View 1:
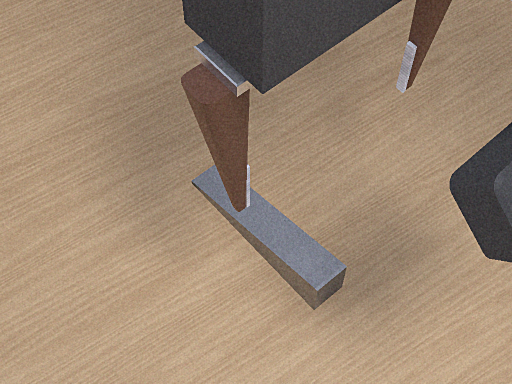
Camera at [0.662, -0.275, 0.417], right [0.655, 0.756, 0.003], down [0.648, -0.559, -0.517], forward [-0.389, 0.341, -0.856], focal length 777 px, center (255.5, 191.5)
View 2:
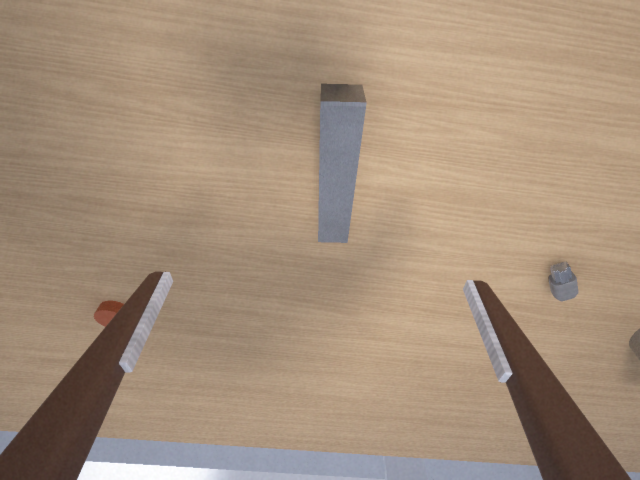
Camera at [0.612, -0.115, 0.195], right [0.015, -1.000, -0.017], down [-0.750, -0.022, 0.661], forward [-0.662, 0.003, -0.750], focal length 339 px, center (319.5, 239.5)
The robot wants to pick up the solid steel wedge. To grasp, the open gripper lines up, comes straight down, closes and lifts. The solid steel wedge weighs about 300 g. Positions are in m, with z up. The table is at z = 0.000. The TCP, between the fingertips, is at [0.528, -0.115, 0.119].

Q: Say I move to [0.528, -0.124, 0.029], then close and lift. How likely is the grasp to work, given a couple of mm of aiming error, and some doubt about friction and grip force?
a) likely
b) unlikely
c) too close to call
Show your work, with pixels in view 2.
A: Open fingertips: [249, 150] and [431, 155]
Their height above the table: 0.029 m
Way in: clear.
Between the pads: nothing. They close 0.006 m short of it.
Answer: b
